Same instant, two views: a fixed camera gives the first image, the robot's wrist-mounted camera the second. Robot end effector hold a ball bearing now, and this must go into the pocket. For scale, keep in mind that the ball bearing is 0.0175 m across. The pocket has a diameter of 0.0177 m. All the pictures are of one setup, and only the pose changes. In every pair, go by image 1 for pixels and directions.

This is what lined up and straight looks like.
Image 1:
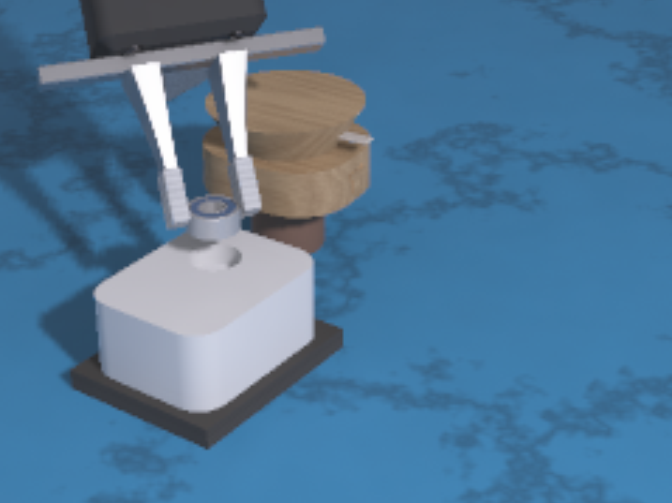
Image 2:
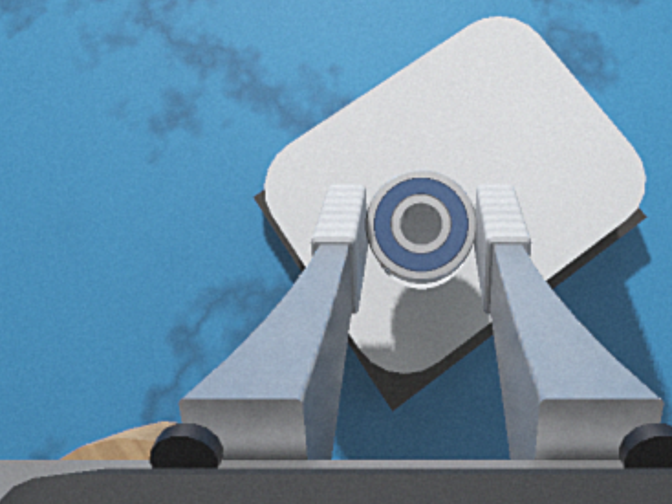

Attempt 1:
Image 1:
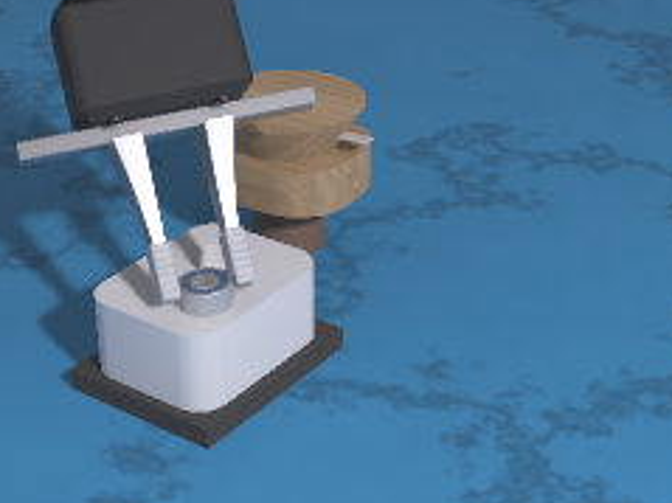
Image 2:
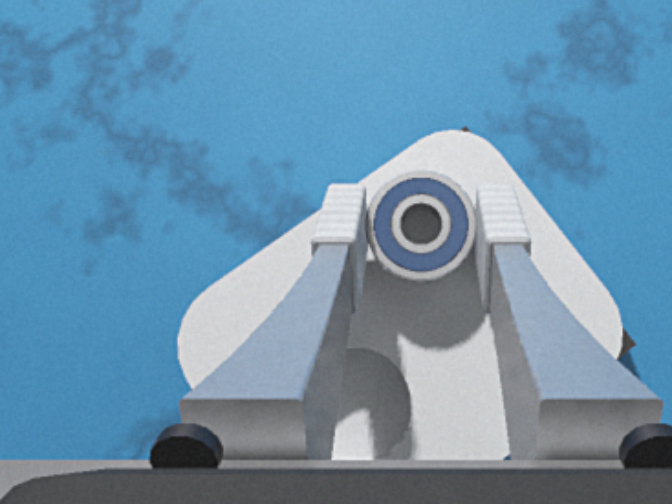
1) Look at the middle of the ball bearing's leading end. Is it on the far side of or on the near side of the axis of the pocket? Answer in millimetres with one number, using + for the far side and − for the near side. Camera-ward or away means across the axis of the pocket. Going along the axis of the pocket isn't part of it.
-29
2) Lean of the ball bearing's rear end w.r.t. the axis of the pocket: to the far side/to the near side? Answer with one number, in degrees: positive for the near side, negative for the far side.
1
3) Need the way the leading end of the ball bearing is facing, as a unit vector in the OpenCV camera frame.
[0.10, 0.88, 0.47]
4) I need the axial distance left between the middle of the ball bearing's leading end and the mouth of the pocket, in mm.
1 mm

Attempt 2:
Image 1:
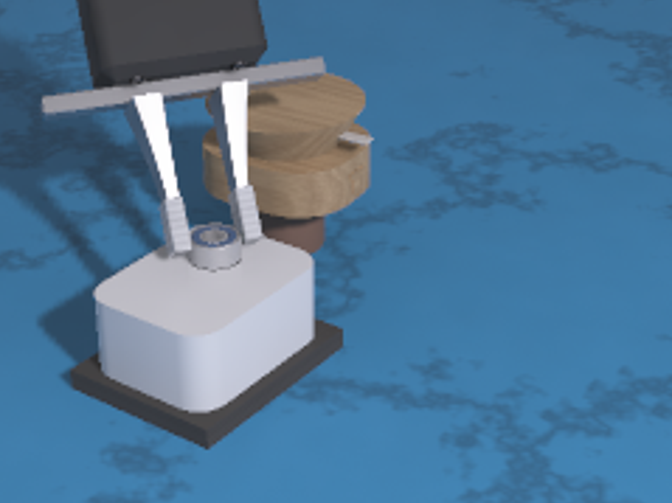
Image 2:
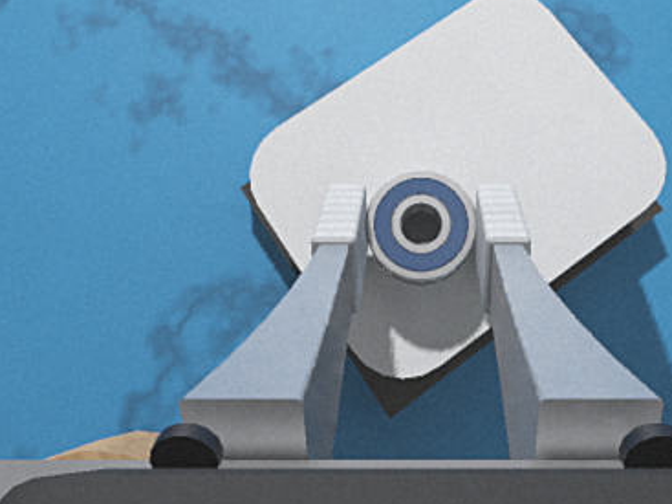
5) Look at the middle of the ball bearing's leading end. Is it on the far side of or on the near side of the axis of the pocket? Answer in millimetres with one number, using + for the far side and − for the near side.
0
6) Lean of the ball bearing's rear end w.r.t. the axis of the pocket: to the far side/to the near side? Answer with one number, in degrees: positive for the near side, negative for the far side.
0
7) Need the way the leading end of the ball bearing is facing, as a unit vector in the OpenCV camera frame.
[0.05, 0.89, 0.45]
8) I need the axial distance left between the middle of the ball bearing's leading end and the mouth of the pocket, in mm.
0 mm
